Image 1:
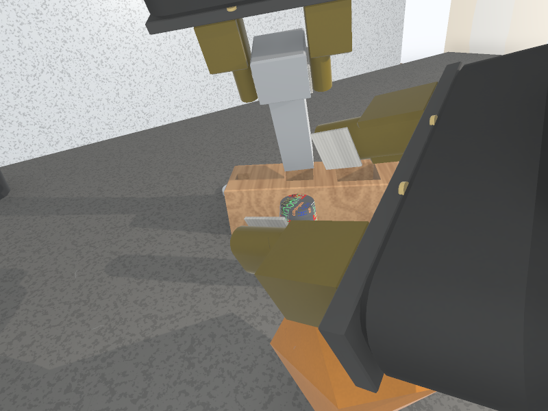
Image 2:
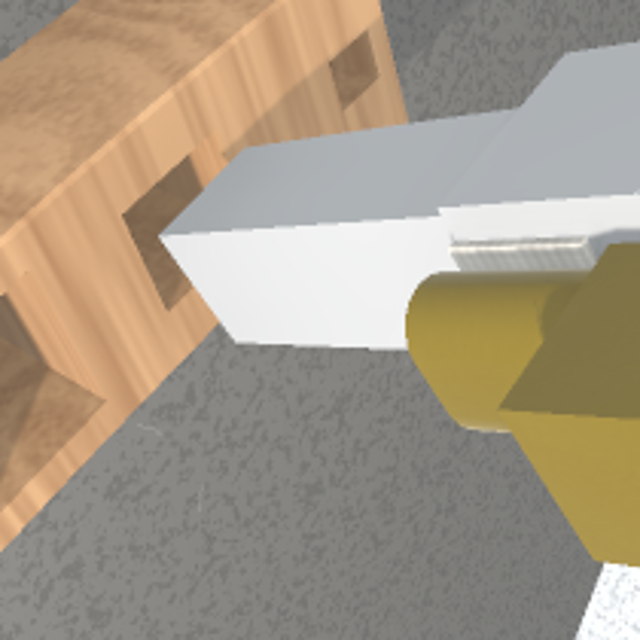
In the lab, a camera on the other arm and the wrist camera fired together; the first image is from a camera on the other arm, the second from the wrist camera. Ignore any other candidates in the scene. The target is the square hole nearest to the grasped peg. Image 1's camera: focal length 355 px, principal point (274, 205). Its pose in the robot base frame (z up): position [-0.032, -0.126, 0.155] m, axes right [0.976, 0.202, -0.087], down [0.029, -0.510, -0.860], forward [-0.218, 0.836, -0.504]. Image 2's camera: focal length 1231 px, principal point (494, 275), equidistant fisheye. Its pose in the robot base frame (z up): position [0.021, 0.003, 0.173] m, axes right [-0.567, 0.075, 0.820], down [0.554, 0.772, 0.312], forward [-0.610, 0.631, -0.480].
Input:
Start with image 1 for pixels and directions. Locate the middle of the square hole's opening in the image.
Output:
(298, 174)
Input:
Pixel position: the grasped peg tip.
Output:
(298, 159)
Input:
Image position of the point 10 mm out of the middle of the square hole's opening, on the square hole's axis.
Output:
(298, 161)
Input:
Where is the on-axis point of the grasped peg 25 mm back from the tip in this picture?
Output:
(294, 133)
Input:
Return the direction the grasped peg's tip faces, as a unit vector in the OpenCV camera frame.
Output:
[0.19, 0.61, 0.77]
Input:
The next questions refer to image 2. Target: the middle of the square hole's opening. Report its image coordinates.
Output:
(190, 222)
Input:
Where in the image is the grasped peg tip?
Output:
(239, 244)
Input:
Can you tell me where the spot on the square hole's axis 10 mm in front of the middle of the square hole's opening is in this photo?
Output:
(234, 240)
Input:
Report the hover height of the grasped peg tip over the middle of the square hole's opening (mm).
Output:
12.1 mm
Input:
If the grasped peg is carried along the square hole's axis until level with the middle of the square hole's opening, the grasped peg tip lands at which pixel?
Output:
(186, 222)
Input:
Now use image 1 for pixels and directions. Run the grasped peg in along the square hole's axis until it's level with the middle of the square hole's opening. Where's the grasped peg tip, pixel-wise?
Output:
(299, 174)
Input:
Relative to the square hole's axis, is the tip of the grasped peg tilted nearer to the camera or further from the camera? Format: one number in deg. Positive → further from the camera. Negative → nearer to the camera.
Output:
21
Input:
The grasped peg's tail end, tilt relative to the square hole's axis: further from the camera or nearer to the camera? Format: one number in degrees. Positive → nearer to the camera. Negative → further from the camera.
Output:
21
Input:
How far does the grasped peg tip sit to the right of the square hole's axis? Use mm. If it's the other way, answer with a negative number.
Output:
0.8
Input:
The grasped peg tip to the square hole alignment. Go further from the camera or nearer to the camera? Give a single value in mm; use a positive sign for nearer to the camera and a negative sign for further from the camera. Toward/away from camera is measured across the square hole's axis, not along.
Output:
-0.7
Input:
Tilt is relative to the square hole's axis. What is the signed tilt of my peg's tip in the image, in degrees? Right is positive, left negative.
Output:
5°
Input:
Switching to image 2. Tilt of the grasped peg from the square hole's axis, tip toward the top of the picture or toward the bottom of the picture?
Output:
down
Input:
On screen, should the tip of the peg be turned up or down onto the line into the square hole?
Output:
up
